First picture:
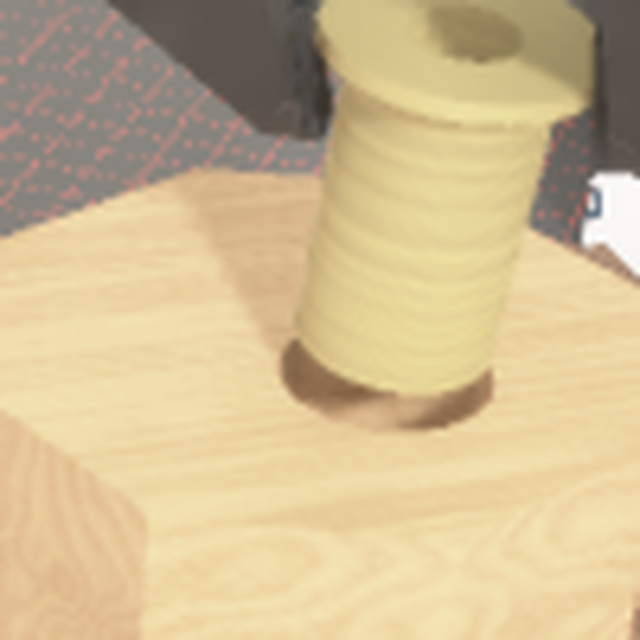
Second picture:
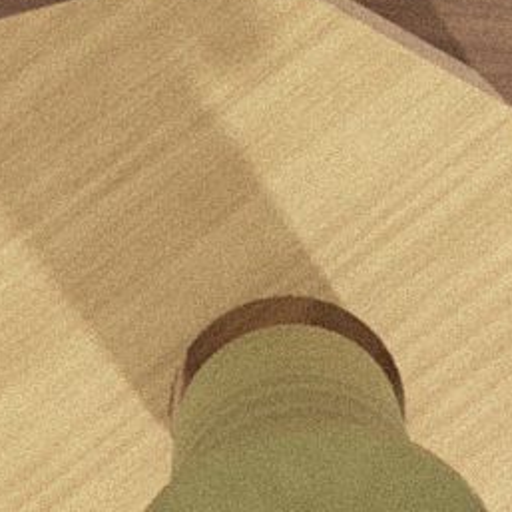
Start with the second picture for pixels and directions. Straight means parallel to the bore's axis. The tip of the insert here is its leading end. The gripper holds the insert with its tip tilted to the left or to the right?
The tip is tilted to the left.
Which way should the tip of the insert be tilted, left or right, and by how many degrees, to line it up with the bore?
Right, 5.6 degrees
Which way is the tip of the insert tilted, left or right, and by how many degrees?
Left, 5.6 degrees
